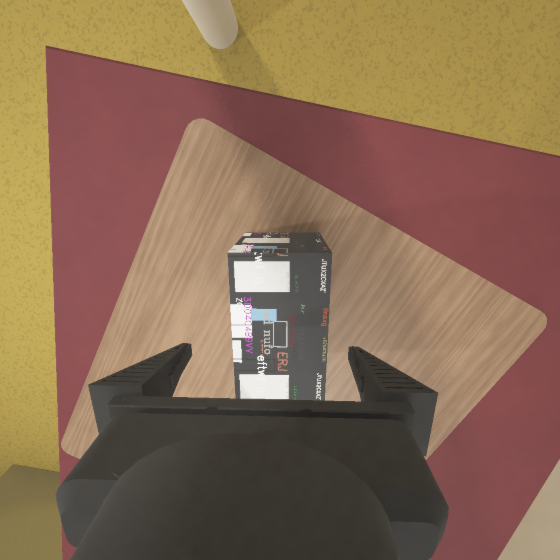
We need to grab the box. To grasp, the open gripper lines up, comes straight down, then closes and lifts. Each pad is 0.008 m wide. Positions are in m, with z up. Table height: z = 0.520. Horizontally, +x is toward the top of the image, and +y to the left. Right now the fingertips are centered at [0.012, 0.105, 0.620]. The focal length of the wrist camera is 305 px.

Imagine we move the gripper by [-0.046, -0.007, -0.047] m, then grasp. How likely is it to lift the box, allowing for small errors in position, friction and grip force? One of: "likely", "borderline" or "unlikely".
likely
